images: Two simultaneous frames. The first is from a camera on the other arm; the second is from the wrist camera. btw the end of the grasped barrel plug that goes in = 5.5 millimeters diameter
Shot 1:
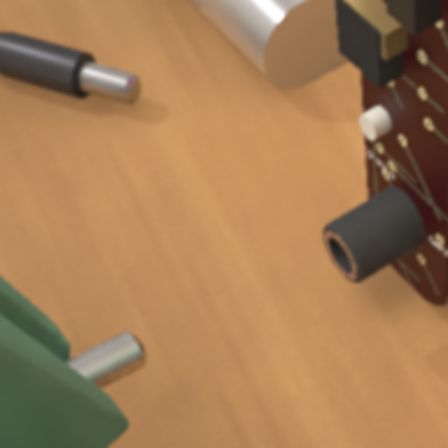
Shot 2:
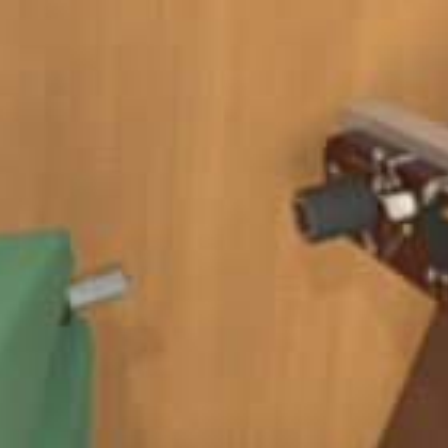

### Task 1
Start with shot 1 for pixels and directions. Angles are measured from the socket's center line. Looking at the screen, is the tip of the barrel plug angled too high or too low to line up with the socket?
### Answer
Too low

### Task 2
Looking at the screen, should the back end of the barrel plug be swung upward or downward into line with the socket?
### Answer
downward

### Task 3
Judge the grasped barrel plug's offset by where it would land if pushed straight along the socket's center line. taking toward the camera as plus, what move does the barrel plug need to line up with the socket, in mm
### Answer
-4 mm

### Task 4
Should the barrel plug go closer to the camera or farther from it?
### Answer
Farther

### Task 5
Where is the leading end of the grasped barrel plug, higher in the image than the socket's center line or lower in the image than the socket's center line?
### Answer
higher

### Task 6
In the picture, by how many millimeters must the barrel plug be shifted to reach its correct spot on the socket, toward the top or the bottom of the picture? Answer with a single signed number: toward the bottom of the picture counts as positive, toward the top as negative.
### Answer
+3 mm
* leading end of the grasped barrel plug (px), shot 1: (139, 346)
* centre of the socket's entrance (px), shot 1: (340, 255)
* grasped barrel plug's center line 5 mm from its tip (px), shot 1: (107, 362)
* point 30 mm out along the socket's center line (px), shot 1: (168, 358)
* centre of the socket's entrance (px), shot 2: (302, 218)
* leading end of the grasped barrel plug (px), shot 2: (125, 277)
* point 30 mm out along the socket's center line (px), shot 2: (136, 261)
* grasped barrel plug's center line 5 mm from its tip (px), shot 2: (96, 286)
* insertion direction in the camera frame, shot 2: [0.93, -0.24, 0.28]
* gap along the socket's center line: 0.033 m
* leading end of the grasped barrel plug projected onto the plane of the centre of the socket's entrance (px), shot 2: (316, 226)
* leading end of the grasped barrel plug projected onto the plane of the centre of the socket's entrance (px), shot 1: (337, 229)

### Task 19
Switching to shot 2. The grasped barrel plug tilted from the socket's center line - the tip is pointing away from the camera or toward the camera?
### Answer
away

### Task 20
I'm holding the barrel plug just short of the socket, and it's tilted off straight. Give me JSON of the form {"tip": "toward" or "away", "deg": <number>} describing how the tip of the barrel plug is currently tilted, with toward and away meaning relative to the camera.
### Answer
{"tip": "away", "deg": 6}
